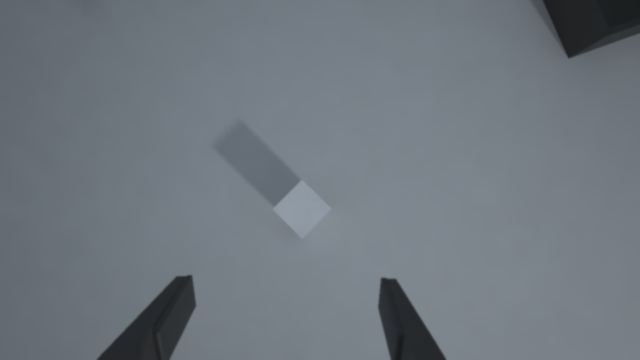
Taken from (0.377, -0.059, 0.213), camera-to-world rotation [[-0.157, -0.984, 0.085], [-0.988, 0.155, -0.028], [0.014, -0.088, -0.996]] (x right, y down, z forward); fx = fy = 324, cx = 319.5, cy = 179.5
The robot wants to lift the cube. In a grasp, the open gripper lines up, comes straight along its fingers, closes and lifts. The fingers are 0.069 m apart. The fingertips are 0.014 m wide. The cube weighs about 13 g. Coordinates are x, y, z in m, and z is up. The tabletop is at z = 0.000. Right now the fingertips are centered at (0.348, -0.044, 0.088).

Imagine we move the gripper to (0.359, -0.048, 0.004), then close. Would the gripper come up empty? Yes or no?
Yes

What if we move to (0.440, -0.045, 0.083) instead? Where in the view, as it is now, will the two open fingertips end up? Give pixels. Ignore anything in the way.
(174, 61) and (341, 64)

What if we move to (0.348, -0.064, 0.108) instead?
(237, 295) and (456, 297)

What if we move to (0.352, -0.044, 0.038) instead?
(229, 258) and (359, 260)

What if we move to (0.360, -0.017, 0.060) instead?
(155, 258) and (306, 260)

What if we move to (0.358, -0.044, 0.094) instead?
(185, 266) and (377, 268)

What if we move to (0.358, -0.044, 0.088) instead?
(191, 263) and (374, 266)
